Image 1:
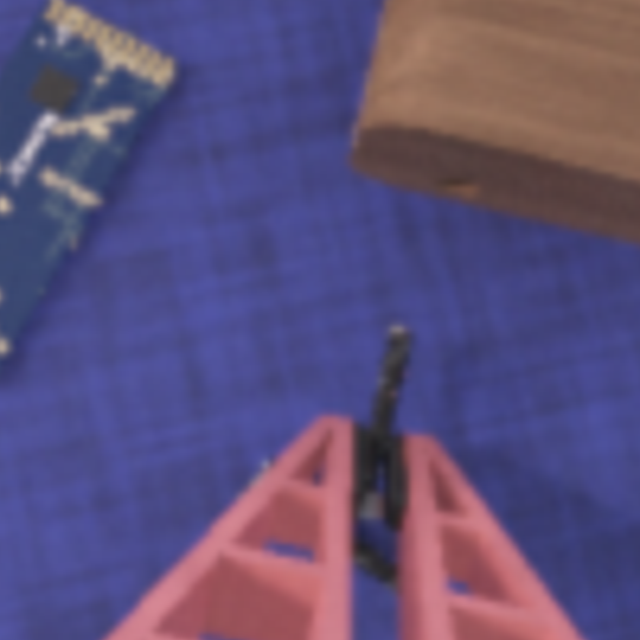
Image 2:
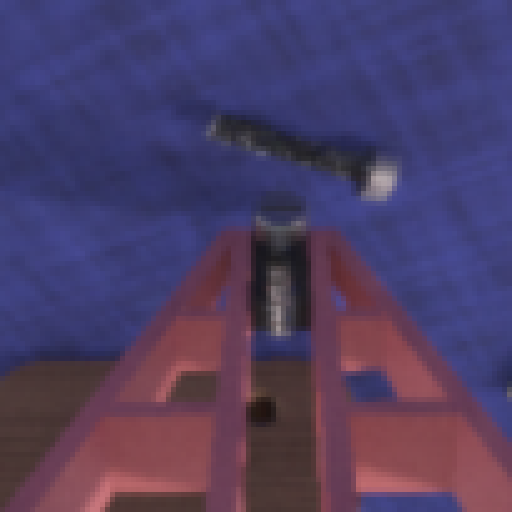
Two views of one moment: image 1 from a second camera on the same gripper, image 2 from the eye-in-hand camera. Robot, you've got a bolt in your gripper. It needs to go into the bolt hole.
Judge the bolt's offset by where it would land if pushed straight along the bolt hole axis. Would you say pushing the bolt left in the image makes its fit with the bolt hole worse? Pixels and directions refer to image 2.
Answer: No
